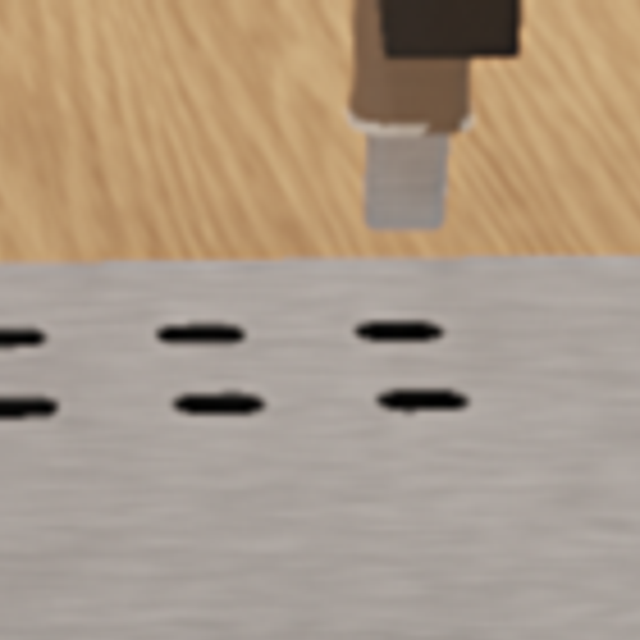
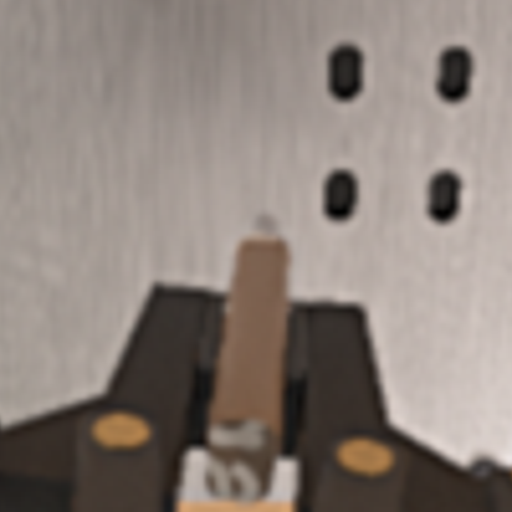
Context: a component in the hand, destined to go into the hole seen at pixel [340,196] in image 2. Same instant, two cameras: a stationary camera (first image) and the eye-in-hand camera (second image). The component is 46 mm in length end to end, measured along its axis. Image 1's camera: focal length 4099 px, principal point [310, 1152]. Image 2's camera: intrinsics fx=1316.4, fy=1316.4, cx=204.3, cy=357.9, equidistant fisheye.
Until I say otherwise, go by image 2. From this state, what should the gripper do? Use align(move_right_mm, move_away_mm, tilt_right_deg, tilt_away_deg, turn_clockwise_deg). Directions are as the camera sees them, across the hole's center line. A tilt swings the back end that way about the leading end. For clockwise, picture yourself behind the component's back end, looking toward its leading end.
align(10.3, 6.2, 4, 2, -4)
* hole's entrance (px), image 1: [422, 400]
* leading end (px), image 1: [403, 222]
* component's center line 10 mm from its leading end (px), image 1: [409, 110]
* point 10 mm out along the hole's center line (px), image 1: [429, 293]
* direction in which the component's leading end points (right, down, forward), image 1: [-0.03, 0.76, 0.64]
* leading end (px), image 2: [264, 237]
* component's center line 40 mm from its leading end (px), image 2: [245, 424]
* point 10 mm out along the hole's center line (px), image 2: [346, 229]
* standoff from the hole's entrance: 21.2 mm
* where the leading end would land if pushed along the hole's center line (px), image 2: [259, 165]
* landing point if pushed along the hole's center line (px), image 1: [390, 457]
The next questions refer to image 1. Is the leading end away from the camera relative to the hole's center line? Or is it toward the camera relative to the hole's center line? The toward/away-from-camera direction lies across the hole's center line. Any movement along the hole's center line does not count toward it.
toward
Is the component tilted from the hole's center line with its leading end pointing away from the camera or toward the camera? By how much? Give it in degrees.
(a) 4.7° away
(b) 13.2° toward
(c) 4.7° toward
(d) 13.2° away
a
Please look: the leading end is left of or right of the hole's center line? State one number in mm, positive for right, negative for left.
-2.5
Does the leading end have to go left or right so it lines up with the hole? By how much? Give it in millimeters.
right, 2.5 mm
